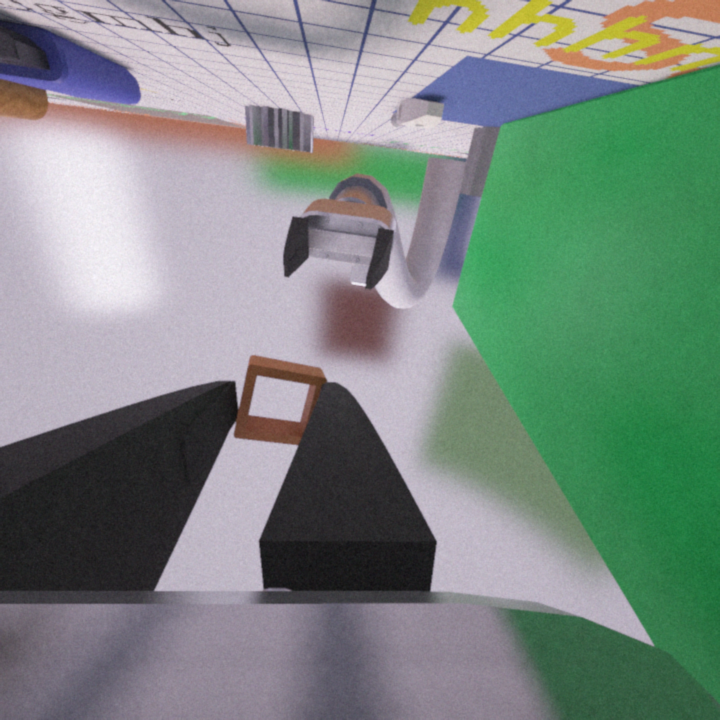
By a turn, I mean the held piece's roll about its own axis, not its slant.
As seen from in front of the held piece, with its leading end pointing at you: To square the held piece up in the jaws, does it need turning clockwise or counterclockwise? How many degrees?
15 deg clockwise

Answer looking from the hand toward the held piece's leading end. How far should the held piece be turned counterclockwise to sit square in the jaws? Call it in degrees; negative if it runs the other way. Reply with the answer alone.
15

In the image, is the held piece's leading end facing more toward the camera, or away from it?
away

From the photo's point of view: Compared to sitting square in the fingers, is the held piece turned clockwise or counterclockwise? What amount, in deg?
15 deg clockwise

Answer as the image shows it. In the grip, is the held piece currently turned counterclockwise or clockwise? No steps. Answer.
clockwise
